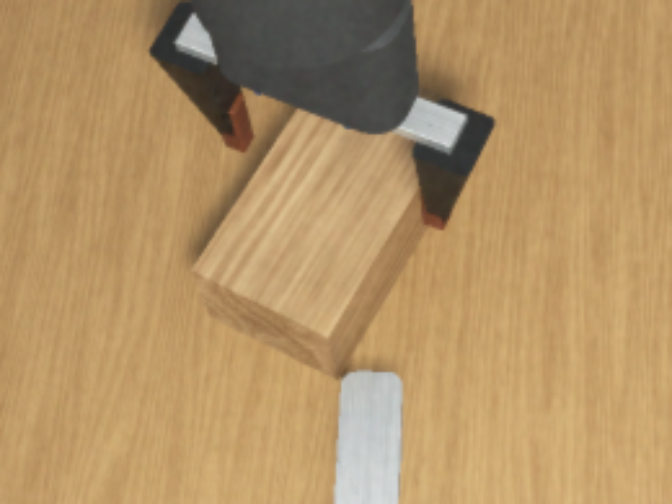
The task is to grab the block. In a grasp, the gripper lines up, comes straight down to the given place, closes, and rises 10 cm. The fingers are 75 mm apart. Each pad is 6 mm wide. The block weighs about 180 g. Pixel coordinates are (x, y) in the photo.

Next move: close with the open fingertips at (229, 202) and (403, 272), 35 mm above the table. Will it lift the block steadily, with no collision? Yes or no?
Yes
